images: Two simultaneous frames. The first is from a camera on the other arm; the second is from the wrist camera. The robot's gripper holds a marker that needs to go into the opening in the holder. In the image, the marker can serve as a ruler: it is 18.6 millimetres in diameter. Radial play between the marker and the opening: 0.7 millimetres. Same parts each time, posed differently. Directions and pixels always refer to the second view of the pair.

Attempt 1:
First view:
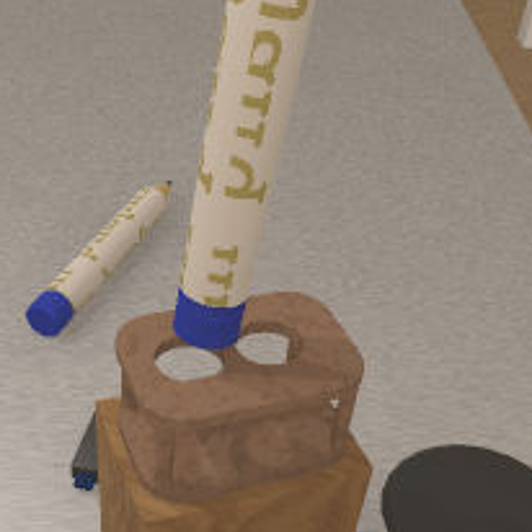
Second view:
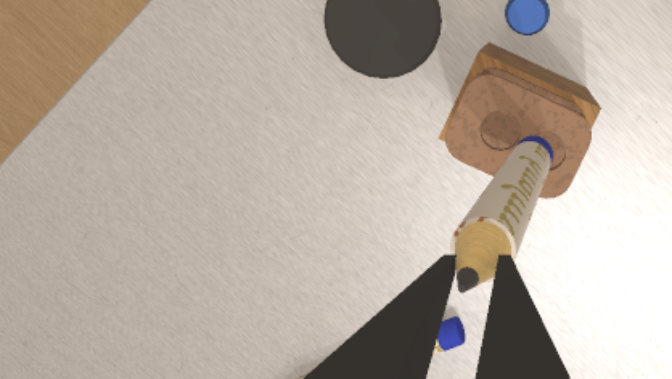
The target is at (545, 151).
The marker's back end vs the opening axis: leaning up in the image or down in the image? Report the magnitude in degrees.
up, 2 degrees
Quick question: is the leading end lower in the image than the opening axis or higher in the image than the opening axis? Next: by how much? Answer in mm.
0.0 mm
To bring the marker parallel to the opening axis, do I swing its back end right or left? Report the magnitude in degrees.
right, 7 degrees
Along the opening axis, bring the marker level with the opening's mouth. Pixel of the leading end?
(533, 151)
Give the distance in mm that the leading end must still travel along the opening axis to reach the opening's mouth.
6.1 mm

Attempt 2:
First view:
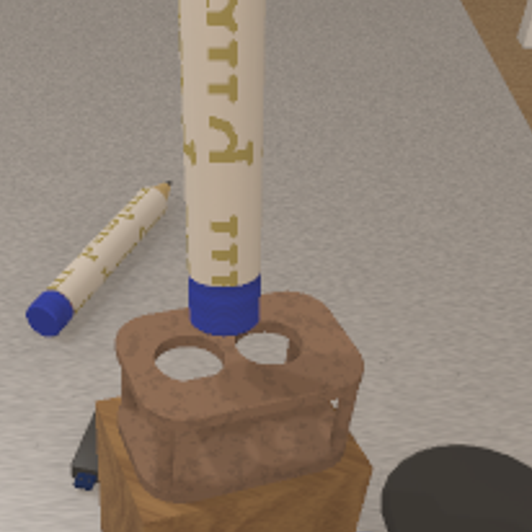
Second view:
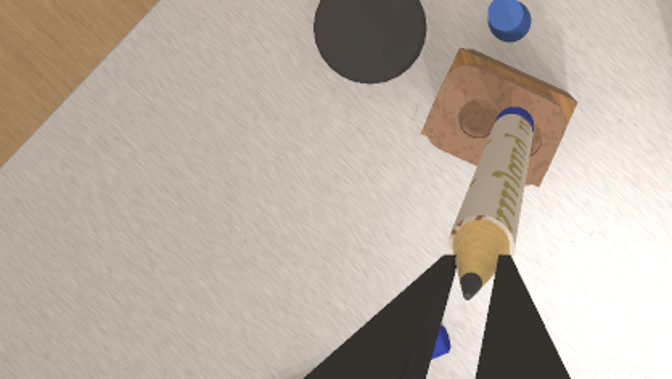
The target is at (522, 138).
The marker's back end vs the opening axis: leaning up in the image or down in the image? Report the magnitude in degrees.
down, 9 degrees
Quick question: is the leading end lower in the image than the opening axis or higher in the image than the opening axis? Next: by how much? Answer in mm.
higher, 8.9 mm
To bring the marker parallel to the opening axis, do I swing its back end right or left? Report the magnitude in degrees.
right, 3 degrees
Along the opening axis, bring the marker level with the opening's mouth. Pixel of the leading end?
(515, 120)
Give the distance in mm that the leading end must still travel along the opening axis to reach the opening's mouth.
16.7 mm
